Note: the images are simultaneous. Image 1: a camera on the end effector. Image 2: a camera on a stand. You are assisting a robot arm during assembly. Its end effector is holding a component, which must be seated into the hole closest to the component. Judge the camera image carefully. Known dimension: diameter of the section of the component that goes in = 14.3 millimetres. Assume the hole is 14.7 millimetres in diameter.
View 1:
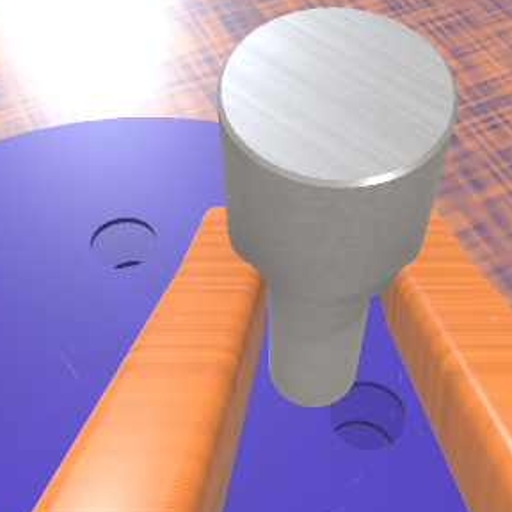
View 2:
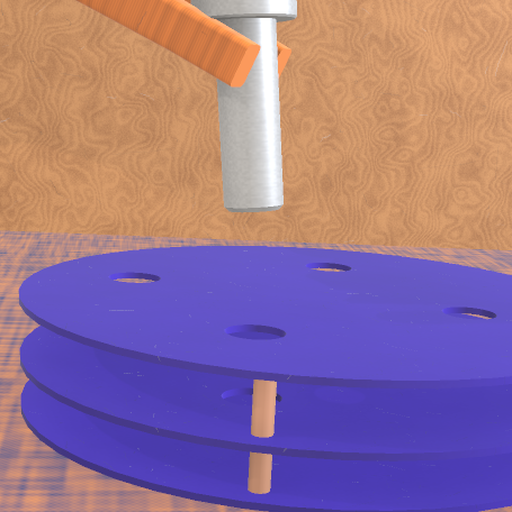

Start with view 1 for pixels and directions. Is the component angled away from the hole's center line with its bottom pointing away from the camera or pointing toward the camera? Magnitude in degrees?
6.4° away
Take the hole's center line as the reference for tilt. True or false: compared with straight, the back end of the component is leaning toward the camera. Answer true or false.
true
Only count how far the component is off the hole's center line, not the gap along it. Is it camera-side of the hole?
Yes.
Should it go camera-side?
No.
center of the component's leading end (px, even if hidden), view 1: (312, 368)
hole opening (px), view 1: (367, 414)
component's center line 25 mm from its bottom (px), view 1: (319, 293)
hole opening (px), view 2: (255, 332)
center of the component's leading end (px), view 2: (254, 210)
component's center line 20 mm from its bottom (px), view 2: (249, 123)
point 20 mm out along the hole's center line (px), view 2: (259, 247)
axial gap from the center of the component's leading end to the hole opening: 26.8 mm
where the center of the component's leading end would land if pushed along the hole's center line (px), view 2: (248, 318)
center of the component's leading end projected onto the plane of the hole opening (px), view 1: (306, 443)
